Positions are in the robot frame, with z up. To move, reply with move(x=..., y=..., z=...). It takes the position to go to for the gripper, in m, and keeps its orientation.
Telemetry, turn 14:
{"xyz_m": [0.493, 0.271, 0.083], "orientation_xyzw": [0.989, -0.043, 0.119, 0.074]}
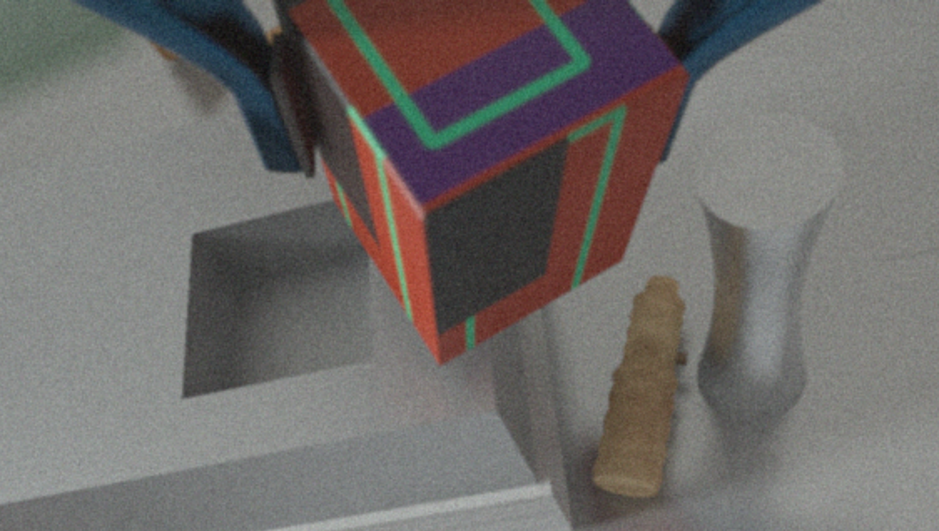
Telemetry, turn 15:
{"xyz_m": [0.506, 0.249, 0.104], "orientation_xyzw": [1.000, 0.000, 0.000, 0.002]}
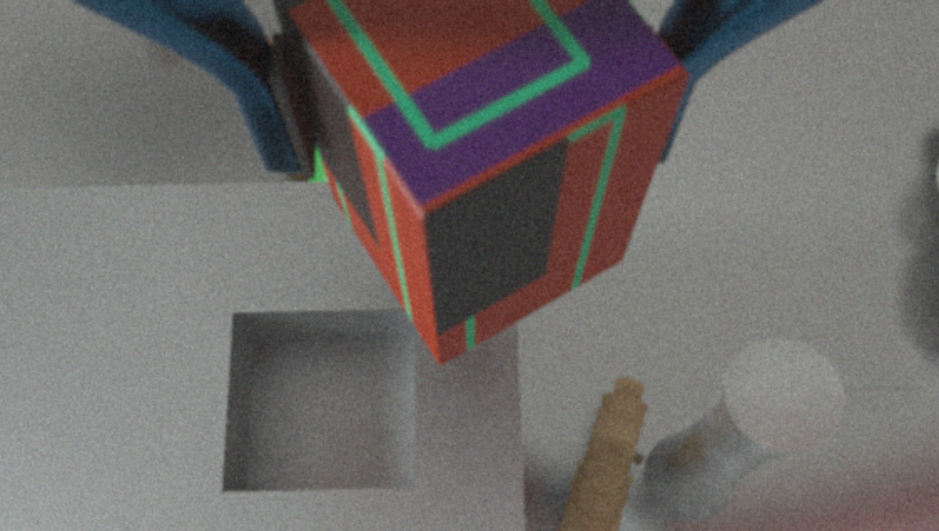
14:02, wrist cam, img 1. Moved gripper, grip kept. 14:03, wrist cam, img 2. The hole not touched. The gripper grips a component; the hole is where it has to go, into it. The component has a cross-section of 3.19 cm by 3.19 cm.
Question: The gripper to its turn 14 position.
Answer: move(x=0.493, y=0.271, z=0.083)
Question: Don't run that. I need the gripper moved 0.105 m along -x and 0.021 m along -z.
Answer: move(x=0.401, y=0.249, z=0.083)
